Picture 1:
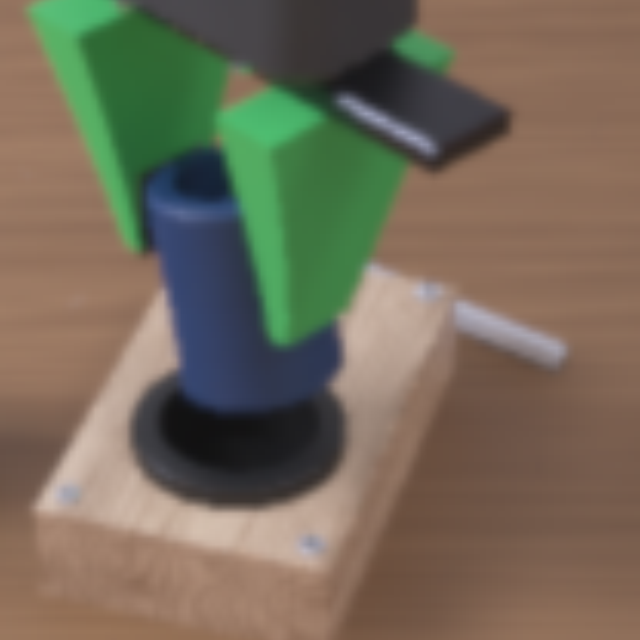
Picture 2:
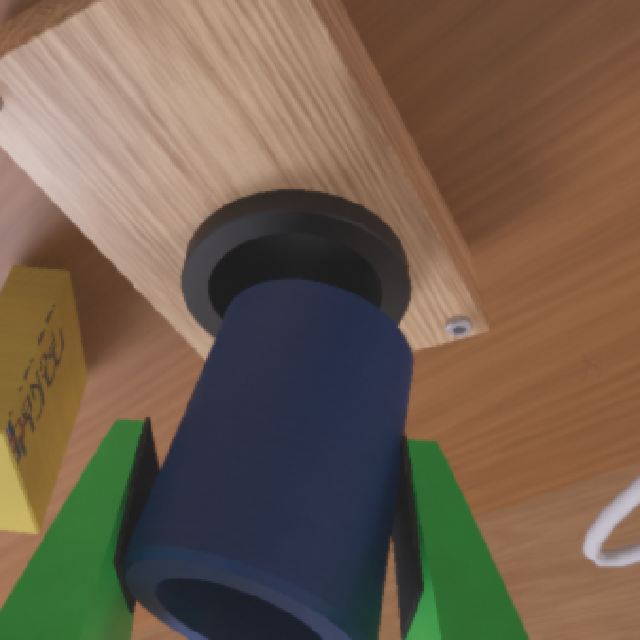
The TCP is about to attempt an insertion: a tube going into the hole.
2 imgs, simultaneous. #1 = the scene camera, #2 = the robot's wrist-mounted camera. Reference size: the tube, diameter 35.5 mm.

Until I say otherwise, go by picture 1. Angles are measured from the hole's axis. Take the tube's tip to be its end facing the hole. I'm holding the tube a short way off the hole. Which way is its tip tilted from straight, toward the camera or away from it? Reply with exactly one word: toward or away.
toward
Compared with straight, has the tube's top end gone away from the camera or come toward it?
Away
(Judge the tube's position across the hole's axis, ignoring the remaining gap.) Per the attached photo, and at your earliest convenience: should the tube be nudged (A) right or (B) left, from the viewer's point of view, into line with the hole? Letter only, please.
B
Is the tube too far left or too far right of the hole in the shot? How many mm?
Right, 5.3 mm
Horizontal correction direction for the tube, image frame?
left
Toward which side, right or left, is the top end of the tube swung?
left
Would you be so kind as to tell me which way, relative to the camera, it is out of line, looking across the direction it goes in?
Toward the camera
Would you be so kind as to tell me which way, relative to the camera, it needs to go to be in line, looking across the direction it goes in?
Away from the camera
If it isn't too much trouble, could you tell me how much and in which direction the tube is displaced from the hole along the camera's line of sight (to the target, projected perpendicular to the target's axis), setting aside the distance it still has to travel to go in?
0.8 mm toward the camera
